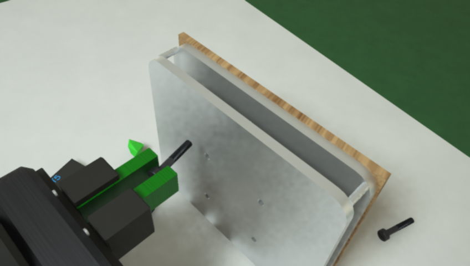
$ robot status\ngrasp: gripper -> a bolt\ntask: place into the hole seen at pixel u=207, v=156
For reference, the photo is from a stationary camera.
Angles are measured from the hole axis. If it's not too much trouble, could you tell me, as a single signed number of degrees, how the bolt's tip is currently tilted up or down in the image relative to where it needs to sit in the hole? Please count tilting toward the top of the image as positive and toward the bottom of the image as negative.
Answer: +9°
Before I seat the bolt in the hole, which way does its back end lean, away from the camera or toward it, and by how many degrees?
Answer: Toward the camera, by 9 degrees.
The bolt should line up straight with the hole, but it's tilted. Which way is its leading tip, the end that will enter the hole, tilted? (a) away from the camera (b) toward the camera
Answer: a
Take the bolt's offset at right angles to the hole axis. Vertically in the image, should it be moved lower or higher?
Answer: Lower
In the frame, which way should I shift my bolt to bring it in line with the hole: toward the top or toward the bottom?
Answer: bottom
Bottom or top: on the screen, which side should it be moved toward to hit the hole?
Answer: bottom
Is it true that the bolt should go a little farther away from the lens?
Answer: Yes
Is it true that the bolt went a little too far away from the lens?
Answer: No
